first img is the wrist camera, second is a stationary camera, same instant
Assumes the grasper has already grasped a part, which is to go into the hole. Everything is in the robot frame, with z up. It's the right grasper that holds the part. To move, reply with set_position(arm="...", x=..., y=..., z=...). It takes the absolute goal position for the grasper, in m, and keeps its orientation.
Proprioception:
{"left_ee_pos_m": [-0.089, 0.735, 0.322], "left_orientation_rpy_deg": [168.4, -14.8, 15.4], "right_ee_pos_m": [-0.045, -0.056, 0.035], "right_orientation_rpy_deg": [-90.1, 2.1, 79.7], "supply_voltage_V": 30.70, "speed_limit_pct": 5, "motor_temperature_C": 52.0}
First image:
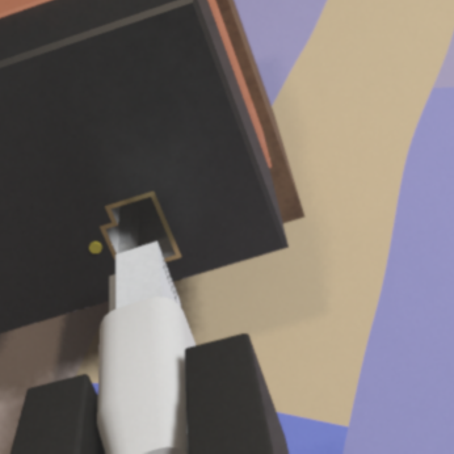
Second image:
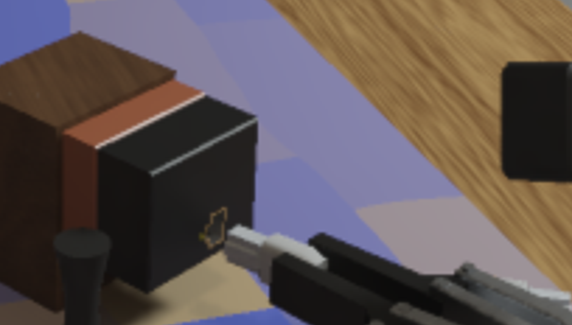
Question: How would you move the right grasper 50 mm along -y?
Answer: set_position(arm="right", x=-0.045, y=-0.106, z=0.035)
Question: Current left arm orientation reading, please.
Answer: [168.4, -14.8, 15.4]
